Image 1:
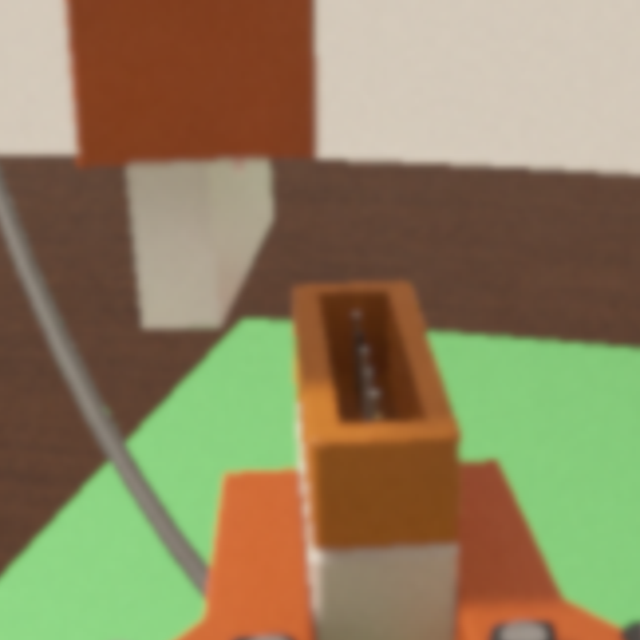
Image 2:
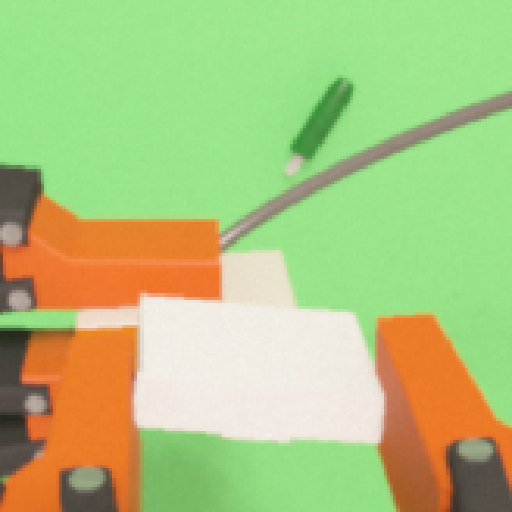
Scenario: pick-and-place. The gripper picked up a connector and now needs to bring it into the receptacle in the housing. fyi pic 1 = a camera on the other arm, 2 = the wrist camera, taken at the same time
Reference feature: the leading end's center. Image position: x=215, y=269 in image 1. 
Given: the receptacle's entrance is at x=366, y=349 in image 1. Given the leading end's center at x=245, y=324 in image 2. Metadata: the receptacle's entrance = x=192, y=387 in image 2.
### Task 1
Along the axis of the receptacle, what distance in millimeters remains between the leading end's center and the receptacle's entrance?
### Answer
7.0 mm
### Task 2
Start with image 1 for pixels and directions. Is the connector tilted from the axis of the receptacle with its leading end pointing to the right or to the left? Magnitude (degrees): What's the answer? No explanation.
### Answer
1° right
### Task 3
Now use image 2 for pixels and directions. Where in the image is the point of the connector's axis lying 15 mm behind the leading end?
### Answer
x=253, y=365
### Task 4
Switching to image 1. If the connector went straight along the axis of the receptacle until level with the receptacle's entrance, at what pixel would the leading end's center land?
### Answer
x=218, y=323
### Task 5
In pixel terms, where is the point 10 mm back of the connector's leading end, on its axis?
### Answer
x=208, y=189
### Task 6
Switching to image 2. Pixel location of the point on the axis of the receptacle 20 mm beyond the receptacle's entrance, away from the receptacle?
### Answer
x=196, y=446
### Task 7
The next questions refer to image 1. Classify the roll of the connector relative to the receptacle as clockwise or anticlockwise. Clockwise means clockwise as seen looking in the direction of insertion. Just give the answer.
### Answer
clockwise
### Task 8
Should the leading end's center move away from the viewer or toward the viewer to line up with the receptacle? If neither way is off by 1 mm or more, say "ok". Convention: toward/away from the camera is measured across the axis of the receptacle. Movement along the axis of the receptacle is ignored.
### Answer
toward
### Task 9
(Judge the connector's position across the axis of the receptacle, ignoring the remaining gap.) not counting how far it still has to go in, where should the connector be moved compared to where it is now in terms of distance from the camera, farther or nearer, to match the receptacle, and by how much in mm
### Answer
nearer, 10.1 mm
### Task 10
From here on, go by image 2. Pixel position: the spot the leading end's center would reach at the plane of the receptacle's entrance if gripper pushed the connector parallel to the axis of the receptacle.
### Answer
x=242, y=306
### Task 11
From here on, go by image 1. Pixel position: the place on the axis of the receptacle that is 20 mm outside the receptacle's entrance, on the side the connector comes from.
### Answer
x=363, y=181
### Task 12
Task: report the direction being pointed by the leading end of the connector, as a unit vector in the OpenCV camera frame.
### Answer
[0.06, 0.89, 0.46]
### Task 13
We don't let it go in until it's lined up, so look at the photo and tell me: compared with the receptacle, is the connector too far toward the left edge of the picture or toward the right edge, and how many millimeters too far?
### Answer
Toward the left edge, 17.4 mm
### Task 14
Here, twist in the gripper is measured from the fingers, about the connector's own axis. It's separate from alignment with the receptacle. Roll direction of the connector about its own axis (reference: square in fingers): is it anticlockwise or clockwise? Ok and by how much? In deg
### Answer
10° clockwise
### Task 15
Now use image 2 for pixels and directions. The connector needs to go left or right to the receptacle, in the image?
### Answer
Left
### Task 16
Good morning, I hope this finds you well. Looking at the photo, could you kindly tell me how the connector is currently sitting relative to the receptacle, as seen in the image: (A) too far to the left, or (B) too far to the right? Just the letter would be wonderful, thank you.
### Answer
B
